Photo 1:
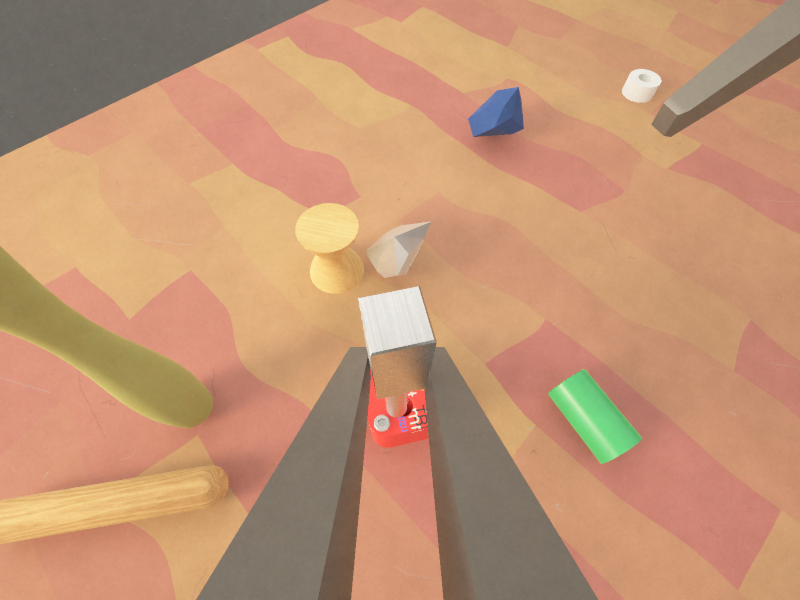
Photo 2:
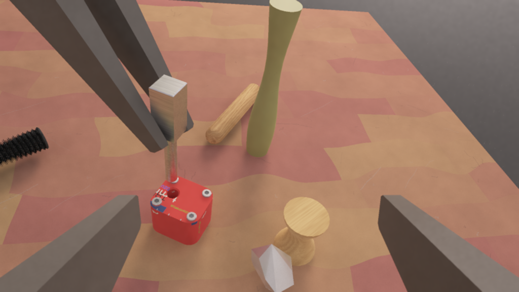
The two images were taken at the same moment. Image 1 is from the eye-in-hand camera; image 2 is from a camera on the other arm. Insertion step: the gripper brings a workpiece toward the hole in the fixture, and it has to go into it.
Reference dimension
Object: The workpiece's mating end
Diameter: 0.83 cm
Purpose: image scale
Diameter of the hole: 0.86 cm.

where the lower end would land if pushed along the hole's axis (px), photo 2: (171, 188)
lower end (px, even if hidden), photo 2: (171, 178)
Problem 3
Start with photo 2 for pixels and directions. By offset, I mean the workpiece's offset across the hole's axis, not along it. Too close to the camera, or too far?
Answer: Too far.
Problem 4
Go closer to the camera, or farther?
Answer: Closer.
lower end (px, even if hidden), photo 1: (396, 407)
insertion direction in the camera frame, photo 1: [0.00, 0.50, 0.87]
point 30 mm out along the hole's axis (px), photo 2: (171, 165)
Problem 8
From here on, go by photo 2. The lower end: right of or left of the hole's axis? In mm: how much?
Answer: left, 0.4 mm
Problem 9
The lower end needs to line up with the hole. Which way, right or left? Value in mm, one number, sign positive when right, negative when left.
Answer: 0.4
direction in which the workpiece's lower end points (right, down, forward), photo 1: [0.00, 0.50, 0.87]
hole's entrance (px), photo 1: (403, 405)
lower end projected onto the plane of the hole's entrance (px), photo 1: (396, 414)
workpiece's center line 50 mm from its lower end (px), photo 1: (396, 364)
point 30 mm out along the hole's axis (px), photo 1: (404, 384)
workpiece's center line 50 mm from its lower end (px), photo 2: (169, 125)
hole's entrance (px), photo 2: (172, 193)
